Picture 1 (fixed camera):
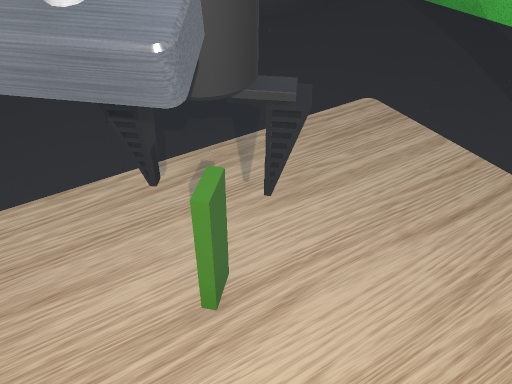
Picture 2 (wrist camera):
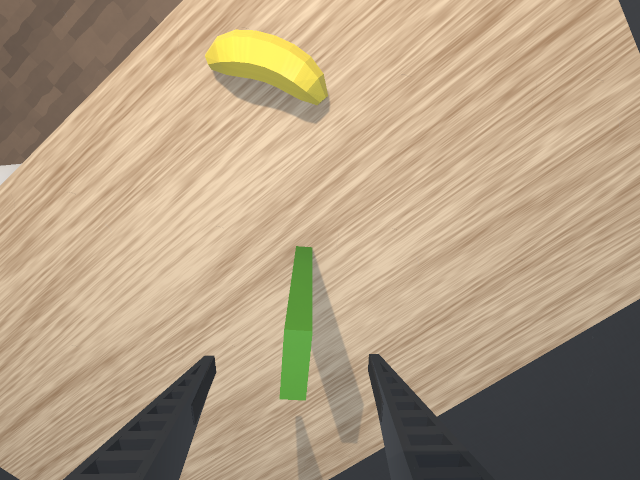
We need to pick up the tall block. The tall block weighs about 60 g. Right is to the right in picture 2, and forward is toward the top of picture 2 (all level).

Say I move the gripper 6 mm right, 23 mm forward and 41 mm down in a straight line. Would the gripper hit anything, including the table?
No
